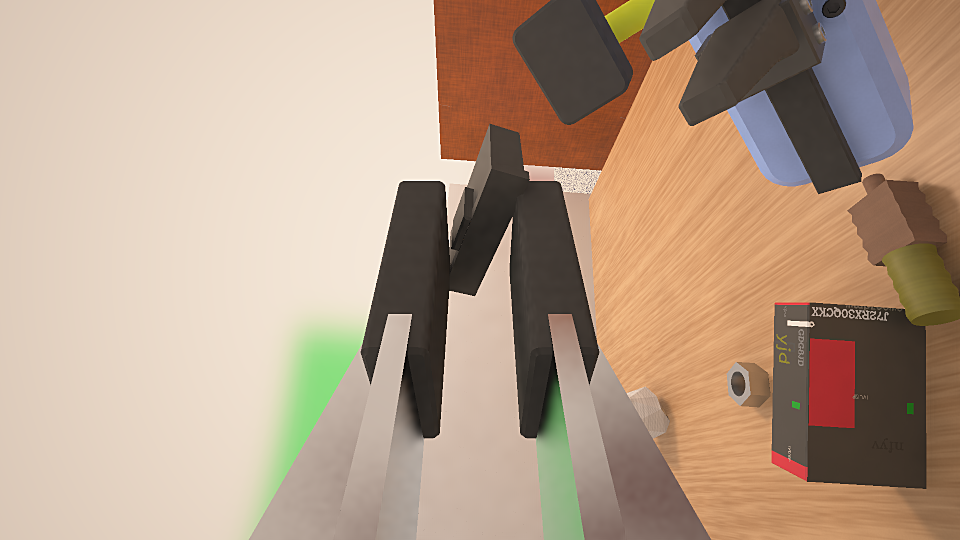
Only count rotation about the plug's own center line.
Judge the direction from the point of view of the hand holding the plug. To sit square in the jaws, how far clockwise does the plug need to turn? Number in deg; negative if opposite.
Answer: -18.0

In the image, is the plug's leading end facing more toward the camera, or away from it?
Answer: Away

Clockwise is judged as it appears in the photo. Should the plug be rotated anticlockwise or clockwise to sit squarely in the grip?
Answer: Anticlockwise

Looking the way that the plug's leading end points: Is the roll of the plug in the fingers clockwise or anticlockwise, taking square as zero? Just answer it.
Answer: Clockwise
